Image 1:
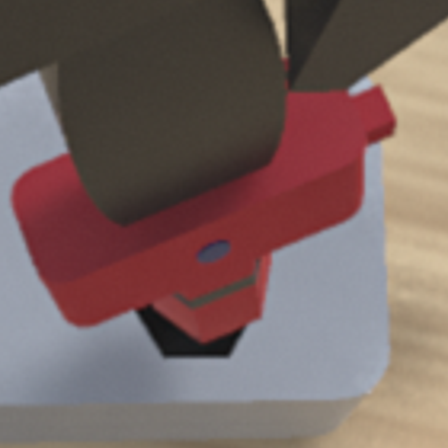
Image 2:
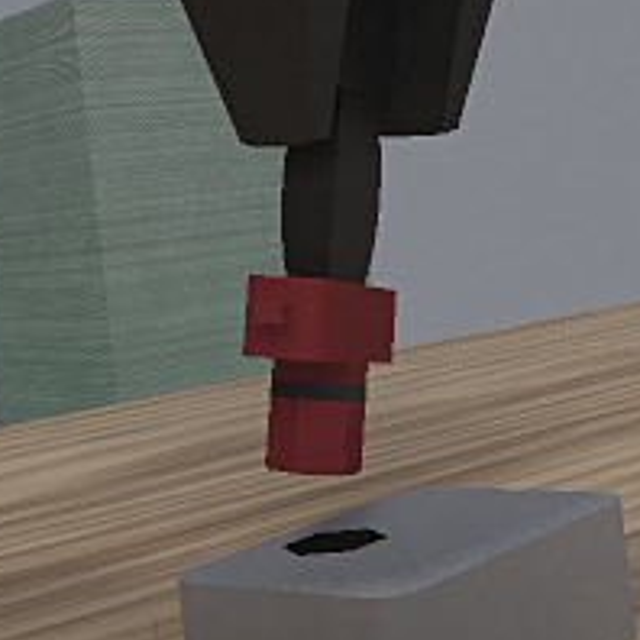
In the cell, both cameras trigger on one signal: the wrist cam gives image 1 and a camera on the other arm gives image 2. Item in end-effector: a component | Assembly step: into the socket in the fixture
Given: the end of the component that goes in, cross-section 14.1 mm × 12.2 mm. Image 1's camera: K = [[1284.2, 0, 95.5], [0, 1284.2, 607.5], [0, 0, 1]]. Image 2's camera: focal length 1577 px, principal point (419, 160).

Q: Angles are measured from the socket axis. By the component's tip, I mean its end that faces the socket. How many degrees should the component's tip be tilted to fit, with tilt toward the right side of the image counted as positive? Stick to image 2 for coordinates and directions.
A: 11°

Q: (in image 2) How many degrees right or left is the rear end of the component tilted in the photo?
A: 11° right.
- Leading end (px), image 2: (313, 471)
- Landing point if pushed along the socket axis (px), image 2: (321, 543)
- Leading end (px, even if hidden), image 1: (213, 285)
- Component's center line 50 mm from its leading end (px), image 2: (336, 132)

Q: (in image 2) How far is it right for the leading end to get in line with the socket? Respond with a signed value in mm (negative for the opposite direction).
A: 1.9

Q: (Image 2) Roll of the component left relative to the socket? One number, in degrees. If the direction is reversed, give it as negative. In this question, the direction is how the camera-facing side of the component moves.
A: -19
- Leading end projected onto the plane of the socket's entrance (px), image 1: (205, 314)
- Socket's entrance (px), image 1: (195, 302)
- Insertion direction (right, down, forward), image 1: [0.00, 0.08, 1.00]

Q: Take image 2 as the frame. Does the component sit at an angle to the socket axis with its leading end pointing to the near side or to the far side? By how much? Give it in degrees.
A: Near side, 5°

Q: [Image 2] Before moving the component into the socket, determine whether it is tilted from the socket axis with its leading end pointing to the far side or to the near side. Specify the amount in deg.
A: Near side, 5°

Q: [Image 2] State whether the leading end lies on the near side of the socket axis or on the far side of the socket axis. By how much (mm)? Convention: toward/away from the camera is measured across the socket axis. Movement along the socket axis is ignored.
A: Far side, 0.2 mm
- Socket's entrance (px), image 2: (334, 541)
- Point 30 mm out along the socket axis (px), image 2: (311, 337)

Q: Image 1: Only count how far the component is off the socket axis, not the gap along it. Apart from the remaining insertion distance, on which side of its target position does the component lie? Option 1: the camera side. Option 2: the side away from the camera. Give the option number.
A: 1

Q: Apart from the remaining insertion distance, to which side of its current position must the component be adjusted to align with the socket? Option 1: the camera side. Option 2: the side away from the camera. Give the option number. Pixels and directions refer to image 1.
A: 2
